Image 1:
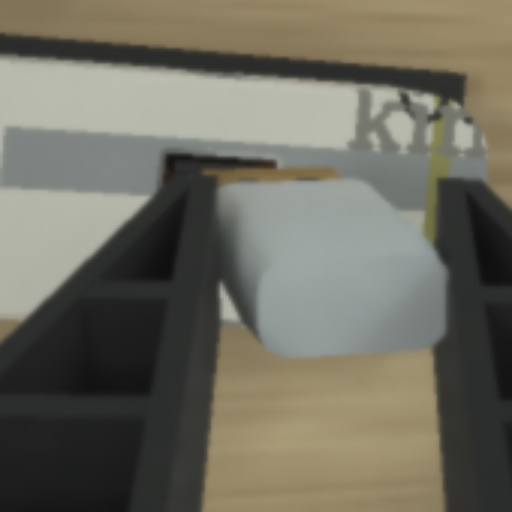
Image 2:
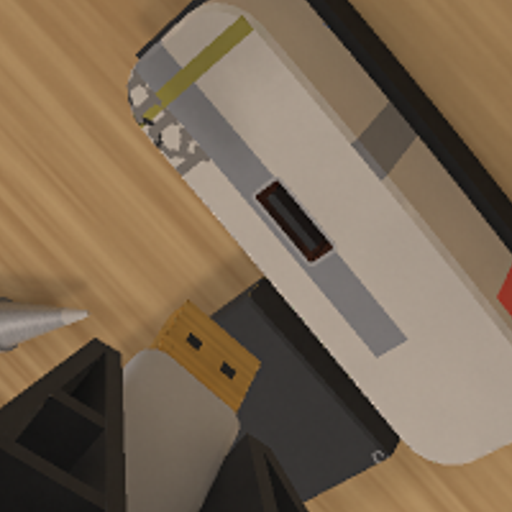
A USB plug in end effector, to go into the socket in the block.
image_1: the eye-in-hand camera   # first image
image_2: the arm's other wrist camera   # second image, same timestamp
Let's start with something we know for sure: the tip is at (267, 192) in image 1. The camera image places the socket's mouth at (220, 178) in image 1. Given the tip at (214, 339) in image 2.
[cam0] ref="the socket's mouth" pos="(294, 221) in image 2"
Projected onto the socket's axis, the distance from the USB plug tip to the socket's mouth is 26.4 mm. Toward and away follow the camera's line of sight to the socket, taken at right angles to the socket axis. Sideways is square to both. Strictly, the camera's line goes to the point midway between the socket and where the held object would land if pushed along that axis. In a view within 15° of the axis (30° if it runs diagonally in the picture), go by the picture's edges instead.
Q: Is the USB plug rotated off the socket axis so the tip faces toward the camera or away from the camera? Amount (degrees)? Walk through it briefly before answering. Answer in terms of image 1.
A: Tip at (267, 192)
30 mm back along its center line: (337, 282)
If it were straight, that would be at (380, 245)
The difference has a component of 21.8 px toward the camera
At about 12.93 px/mm, that's 21.8 / 12.93 = 1.7 mm
Its back end leans asin(1.7 / 30) = 3° that way, so its tip points away from the camera
=> away, 3°
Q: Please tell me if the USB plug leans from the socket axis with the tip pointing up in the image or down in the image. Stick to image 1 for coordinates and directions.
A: up
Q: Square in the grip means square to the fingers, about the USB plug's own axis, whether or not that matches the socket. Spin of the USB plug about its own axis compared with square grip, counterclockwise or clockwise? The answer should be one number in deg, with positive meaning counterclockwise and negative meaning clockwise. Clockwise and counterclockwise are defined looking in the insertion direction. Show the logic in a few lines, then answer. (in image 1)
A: Across its tip, its midline runs from (200, 194) to (332, 190)
Square in the fingers, that would run from (200, 194) to (332, 190)
So it's rolled about 0°
=> 0
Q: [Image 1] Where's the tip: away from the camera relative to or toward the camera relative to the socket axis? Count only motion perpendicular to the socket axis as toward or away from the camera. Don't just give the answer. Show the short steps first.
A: Image 1: tip at (267, 192), socket at (220, 178)
Image 2: tip at (214, 339), socket at (294, 221)
Let g be the gap along the axis, d the offset away from image 1's camera, and s the offset downward in image 1
s ≈ -0.8 mm
In image 1 it looks 4.3 mm out along the axis: 0.27 g + 0.96 d + 0.01 s = 4.3
In image 2 it looks 17.2 mm out along the axis: 0.58 g - 0.44 d - 0.68 s = 17.2
Solving: g = 26.5 mm, d = -3.0 mm
=> toward
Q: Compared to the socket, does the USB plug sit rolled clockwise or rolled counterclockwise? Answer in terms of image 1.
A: counterclockwise
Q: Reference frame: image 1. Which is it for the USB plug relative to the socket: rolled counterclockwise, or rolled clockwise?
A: counterclockwise
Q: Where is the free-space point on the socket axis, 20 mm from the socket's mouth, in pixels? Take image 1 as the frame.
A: (272, 204)
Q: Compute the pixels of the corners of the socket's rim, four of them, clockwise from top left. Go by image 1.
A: (165, 152), (277, 159), (273, 204), (160, 198)
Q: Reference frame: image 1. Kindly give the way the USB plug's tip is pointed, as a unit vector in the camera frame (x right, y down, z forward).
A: [-0.21, -0.10, 0.97]
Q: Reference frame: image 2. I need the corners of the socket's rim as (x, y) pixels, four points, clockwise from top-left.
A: (254, 196), (277, 179), (334, 247), (310, 263)
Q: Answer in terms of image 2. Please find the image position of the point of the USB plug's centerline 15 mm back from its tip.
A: (173, 412)
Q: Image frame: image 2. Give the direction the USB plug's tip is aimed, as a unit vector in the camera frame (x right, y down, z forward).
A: [0.35, -0.49, 0.80]
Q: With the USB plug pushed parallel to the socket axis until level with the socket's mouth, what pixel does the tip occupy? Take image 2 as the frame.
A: (296, 241)
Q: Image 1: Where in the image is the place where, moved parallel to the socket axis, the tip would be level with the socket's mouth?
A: (198, 160)
